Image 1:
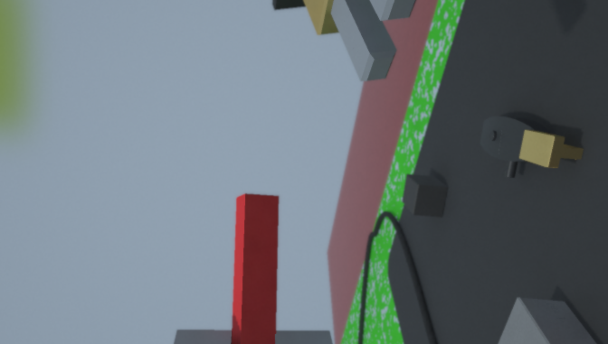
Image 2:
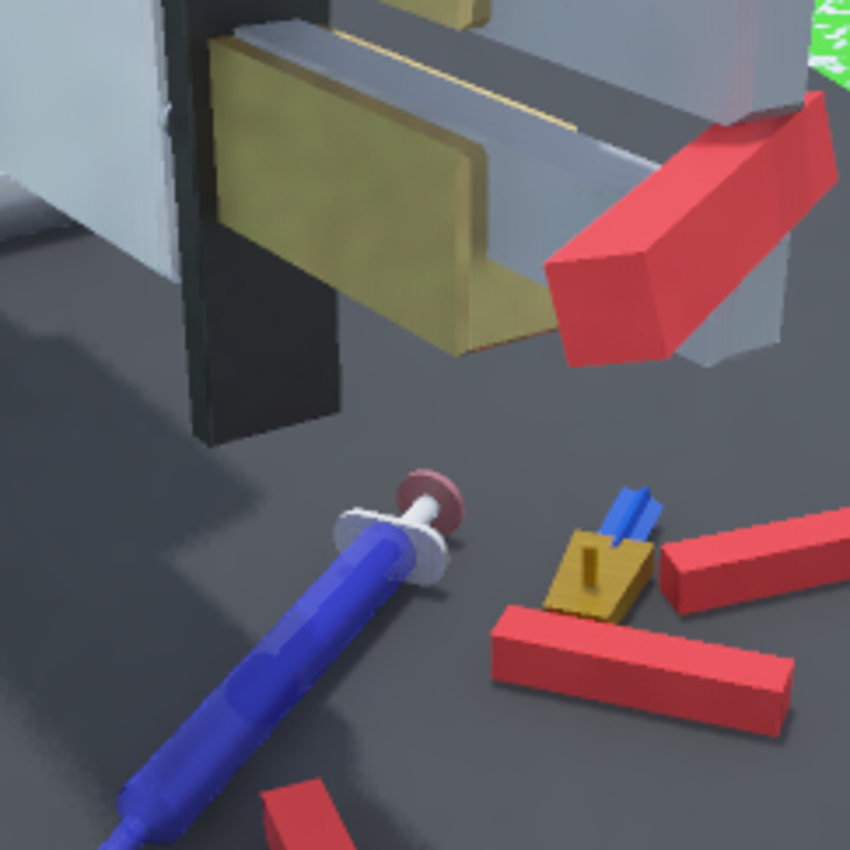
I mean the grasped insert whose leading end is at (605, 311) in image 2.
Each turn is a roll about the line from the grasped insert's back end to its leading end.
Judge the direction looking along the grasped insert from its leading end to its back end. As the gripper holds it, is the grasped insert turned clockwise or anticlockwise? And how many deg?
anticlockwise, 17 deg
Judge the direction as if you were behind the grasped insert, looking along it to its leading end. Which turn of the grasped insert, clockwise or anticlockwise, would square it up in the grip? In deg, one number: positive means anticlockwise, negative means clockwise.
17
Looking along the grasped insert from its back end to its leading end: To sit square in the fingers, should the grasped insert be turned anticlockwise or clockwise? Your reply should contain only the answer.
anticlockwise
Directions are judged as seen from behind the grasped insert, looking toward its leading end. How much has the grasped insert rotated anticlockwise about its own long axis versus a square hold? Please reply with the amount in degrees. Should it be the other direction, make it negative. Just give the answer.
-17
